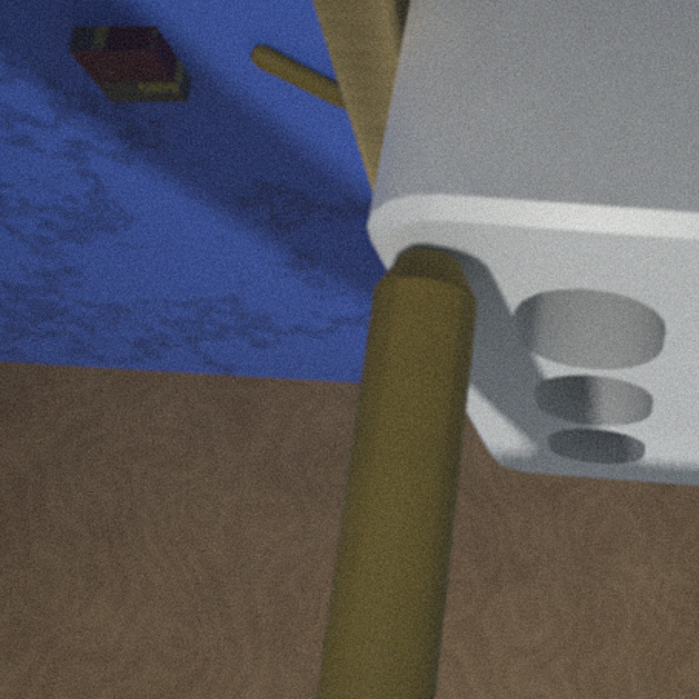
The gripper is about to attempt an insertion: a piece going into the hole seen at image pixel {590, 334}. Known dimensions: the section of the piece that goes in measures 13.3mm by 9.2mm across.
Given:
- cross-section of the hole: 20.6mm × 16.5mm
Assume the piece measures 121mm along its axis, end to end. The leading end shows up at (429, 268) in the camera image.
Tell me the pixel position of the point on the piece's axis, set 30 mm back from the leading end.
(389, 591)

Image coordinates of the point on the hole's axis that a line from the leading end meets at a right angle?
(589, 339)

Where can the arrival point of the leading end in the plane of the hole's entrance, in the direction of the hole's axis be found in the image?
(430, 262)

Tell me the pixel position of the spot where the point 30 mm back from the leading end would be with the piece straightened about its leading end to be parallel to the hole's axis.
(377, 590)

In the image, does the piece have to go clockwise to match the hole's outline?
No.

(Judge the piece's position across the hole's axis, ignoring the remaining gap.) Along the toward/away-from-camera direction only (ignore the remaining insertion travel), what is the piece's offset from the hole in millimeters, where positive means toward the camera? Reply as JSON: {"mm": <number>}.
{"mm": 10.5}

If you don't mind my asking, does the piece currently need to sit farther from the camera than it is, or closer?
farther

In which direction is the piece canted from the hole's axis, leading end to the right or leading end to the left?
left

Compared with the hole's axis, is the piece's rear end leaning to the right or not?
yes

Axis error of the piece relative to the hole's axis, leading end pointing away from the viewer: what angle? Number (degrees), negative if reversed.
-3.0
